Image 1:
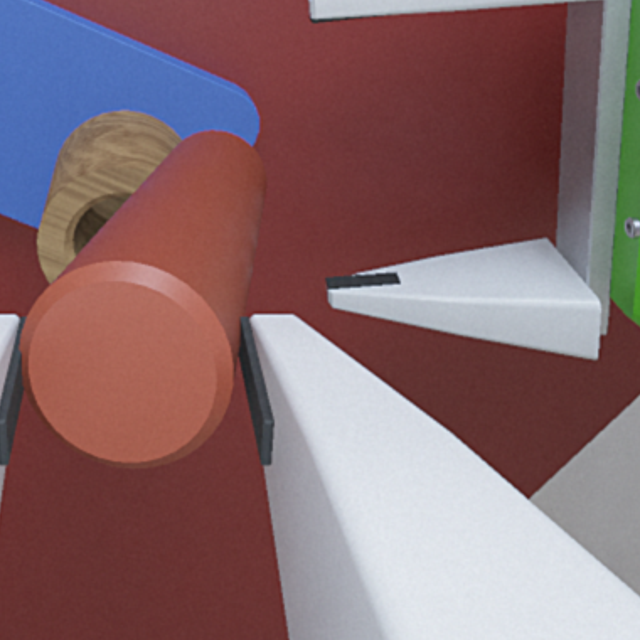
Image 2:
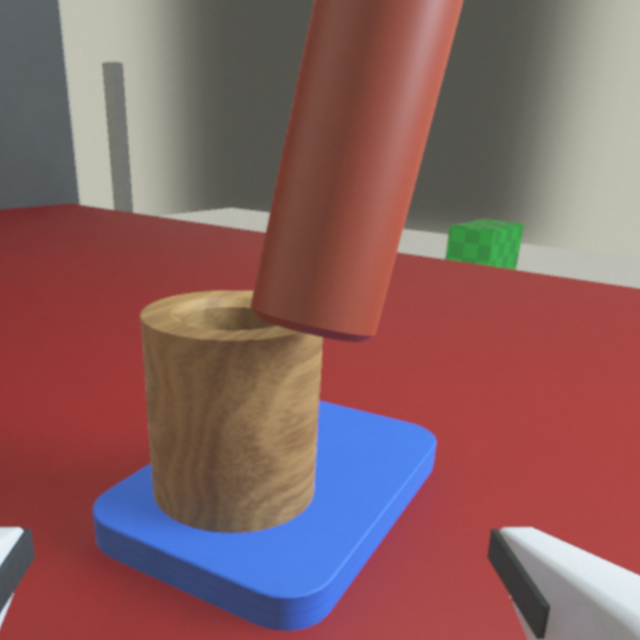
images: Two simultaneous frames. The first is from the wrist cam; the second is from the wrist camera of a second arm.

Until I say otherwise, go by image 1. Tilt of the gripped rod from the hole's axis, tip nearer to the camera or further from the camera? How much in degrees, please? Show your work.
Tip at (214,180)
50 mm back along its center line: (186,238)
If it were straight, that would be at (241,288)
The difference has a component of 50.6 px nearer to the camera
At about 5.26 px/mm, that's 50.6 / 5.26 = 9.6 mm
Its back end leans asin(9.6 / 50) = 11° that way, so its tip points further from the camera
So: further, 11 degrees
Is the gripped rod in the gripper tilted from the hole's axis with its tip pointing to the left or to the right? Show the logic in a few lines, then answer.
Tip at (214,180)
50 mm back along its center line: (186,238)
If it were straight, that would be at (241,288)
The difference has a component of 50.6 px to the left
At about 5.9 px/mm, that's 50.6 / 5.9 = 8.6 mm
Its back end leans asin(8.6 / 50) = 10° that way, so its tip points to the right
So: right
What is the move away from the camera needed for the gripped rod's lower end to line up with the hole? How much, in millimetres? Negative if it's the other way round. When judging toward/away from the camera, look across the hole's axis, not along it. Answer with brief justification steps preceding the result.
Image 1: tip at (214,180), hole at (121,246)
Image 2: tip at (310,328), hole at (232,312)
Let g be the gap along the axis, d the offset away from image 1's camera, and s the offset to the right in image 1
s ≈ 22.9 mm
In image 1 it looks -15.6 mm out along the axis: 0.44 g + 0.89 d - 0.12 s = -15.6
In image 2 it looks -3.0 mm out along the axis: 0.96 g + 0.02 d - 0.27 s = -3.0
Solving: g = 3.7 mm, d = -16.2 mm
So: 16.2
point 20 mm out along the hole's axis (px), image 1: (120,287)
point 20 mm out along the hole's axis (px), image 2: (232,218)
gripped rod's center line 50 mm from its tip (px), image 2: (380,32)
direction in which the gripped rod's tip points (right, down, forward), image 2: [-0.21, 0.95, 0.25]
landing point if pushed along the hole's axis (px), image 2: (309,346)
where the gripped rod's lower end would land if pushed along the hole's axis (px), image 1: (213,174)
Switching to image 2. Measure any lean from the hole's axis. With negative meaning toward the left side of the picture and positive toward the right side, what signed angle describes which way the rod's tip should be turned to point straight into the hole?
+11°
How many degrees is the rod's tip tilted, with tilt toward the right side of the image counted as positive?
-11°
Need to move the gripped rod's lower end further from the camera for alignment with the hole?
yes
